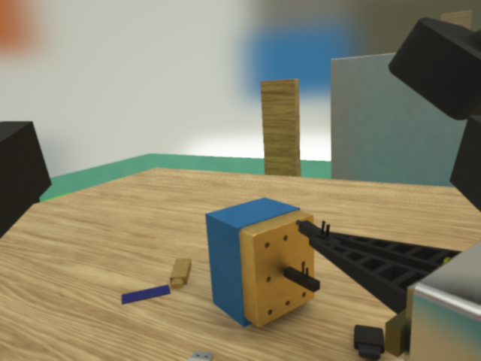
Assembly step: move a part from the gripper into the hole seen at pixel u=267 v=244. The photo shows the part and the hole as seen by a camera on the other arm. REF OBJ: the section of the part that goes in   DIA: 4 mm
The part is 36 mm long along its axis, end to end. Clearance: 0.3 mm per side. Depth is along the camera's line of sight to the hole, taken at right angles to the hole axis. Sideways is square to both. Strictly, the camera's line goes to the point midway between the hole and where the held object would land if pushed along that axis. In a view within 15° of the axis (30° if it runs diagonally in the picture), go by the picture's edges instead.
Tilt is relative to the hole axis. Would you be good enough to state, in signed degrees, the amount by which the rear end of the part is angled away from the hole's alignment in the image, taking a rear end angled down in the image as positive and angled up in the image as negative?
+11°

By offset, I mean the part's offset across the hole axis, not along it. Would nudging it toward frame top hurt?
Yes
